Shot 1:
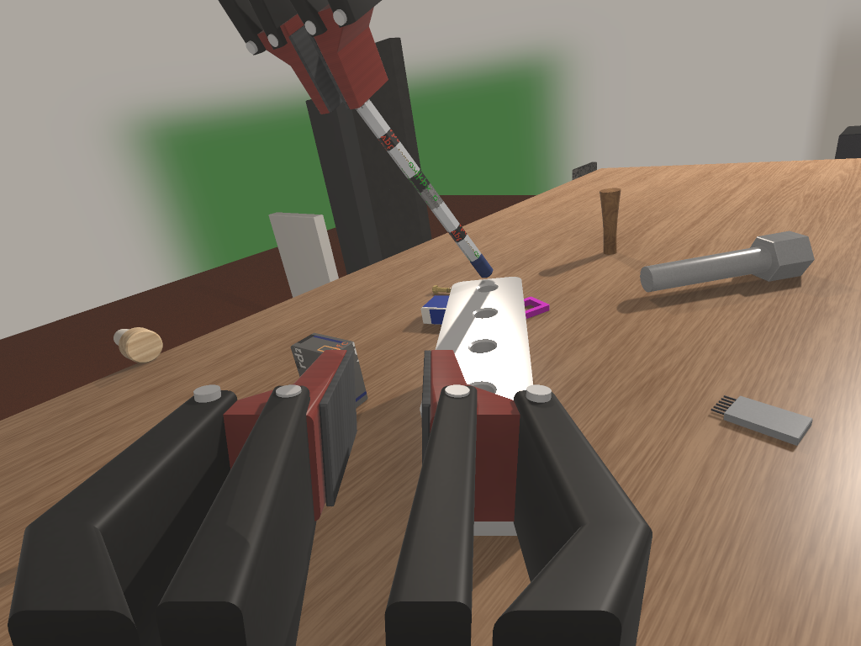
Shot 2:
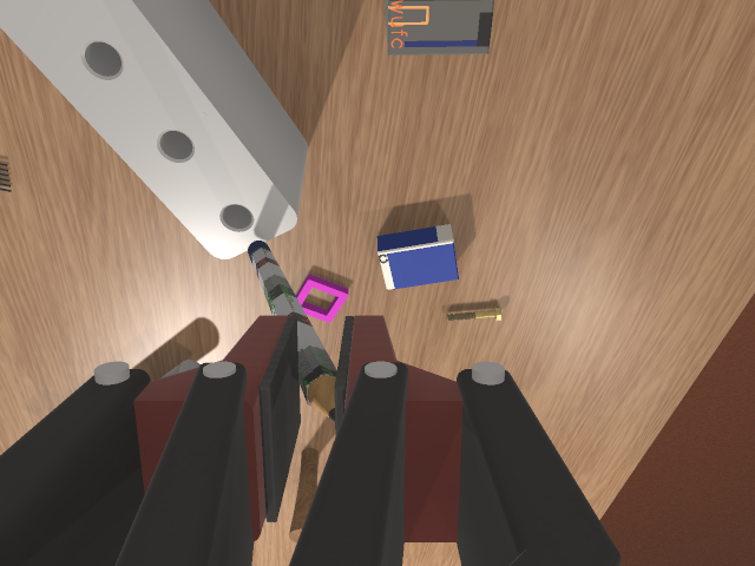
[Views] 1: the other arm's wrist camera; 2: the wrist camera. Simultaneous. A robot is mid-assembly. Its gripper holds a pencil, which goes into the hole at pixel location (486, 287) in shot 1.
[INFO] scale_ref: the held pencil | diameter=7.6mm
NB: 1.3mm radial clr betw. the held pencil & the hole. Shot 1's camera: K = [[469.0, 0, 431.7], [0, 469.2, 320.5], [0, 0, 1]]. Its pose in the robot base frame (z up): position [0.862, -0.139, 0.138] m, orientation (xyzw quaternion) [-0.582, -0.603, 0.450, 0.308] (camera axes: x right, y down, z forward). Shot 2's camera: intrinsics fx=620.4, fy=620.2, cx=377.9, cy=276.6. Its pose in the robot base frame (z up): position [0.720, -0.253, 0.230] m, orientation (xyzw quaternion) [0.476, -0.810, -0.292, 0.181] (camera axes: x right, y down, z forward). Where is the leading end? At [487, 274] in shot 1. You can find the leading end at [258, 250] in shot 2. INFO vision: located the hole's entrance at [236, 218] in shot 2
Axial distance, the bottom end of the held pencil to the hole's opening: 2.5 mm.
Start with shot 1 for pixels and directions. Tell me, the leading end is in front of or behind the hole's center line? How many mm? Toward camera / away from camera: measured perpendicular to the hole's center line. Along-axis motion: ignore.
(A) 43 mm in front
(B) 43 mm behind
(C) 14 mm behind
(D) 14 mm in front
C
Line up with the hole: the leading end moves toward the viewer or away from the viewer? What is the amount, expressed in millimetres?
Toward, 14 mm
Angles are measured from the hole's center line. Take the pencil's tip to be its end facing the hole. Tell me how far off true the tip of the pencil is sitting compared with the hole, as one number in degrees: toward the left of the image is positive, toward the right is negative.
-26°
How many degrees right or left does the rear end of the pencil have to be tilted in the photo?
26° right.
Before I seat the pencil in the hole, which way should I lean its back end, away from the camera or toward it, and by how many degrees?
Away from the camera, by 12 degrees.
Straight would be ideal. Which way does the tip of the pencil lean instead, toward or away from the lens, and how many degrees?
Away from the lens, 12°
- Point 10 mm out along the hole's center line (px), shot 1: [484, 269]
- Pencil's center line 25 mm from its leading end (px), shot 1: [462, 239]
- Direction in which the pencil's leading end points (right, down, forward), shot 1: [0.58, 0.66, 0.48]
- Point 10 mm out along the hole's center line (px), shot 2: [232, 235]
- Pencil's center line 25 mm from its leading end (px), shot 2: [266, 267]
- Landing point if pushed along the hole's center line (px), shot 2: [259, 246]
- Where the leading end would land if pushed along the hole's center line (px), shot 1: [488, 278]
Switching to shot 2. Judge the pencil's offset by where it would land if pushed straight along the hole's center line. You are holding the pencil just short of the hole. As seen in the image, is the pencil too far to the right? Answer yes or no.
Yes
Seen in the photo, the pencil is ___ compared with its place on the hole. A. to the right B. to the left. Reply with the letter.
A
